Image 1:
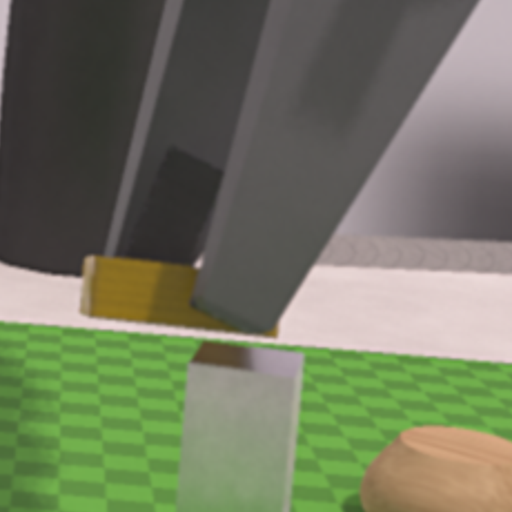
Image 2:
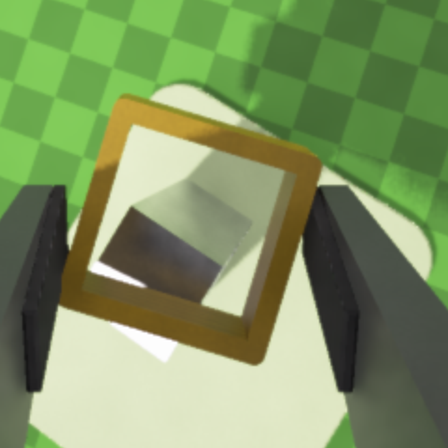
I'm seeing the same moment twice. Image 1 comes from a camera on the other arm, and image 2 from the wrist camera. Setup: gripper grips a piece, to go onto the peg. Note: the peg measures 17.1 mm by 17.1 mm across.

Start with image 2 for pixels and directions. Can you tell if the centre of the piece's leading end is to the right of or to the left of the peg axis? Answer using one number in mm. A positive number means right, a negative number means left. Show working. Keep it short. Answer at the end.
Leading end at (187, 216), peg at (147, 282)
Gap along the axis ≈ 3.7 mm
Pushed straight on, it lands at (191, 213)
Its miss has a component of 43.7 px right
Scale that way ≈ 6.33 px/mm
Offset = 43.7 / 6.33 = 6.9 mm
So: +6.9
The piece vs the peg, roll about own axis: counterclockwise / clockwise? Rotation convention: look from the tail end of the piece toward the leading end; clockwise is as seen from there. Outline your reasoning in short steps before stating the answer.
Across its leading end, its midline runs from (91, 186) to (284, 245)
Matched to the peg, that would run from (101, 164) to (273, 268)
So it's rolled about 14° counterclockwise
So: counterclockwise
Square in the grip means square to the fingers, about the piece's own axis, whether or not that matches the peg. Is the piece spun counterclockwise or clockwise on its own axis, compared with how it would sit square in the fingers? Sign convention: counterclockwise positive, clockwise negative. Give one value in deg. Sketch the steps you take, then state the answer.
Across its leading end, its midline runs from (91, 186) to (284, 245)
Square in the fingers, that would run from (86, 216) to (288, 216)
So it's rolled about 17° clockwise
So: -17
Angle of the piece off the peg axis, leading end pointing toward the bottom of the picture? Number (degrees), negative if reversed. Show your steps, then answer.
Leading end at (187, 216)
10 mm back along its center line: (189, 232)
If it were straight, that would be at (175, 225)
The difference has a component of 6.9 px toward the bottom of the picture
At about 7.31 px/mm, that's 6.9 / 7.31 = 0.9 mm
Its tail end leans asin(0.9 / 10) = 5° that way, so its leading end points toward the top of the picture
So: -5
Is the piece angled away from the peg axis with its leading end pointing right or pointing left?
left
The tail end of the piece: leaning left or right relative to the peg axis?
right
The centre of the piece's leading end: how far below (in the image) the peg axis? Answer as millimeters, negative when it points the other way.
-10.7
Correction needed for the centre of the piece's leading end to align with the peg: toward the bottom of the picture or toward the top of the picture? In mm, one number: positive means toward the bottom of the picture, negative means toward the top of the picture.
+10.7
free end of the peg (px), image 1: (247, 358)
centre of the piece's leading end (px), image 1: (173, 325)
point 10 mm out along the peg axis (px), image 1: (253, 298)
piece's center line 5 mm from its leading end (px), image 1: (176, 296)
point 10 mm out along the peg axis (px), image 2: (133, 296)
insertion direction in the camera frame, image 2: [0.18, 0.10, 0.98]
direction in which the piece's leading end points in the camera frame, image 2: [0.00, 0.01, 1.00]
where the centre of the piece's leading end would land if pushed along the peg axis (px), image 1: (171, 347)
